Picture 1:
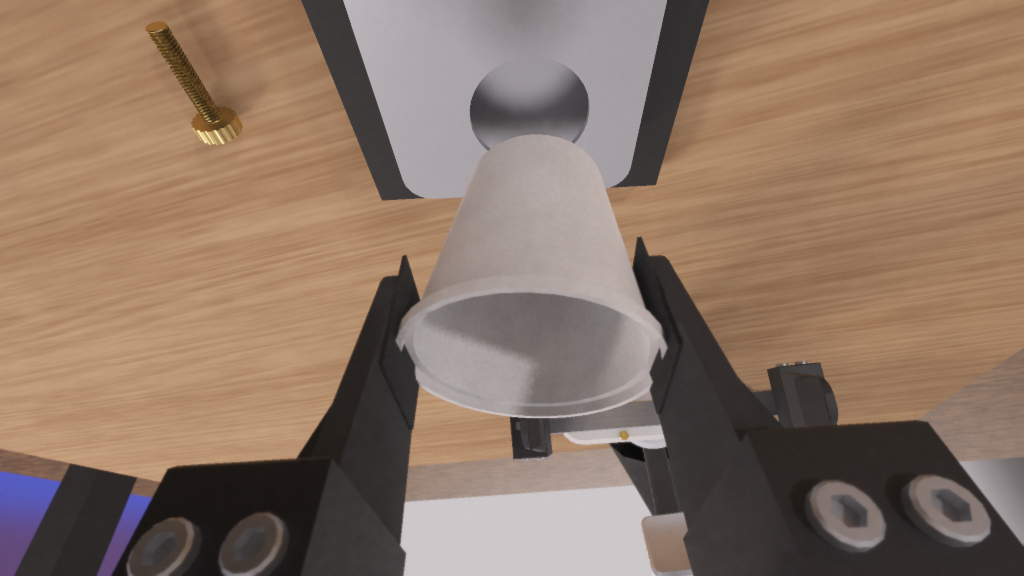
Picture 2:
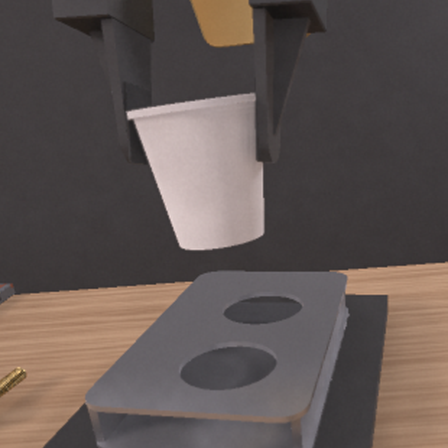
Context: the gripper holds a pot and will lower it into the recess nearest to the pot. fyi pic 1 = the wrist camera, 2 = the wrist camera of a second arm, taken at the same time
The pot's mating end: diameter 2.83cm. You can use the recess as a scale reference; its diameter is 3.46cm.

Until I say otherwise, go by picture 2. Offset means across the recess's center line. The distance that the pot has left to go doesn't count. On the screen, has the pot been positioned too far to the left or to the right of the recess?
It has been positioned too far to the right.
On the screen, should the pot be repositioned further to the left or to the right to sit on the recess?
It should be repositioned further to the left.
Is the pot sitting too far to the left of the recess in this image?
No
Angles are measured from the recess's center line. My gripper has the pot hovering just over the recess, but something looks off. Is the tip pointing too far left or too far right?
Too far right.
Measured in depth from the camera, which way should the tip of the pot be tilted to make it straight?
Away from the camera
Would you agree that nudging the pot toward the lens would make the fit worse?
No
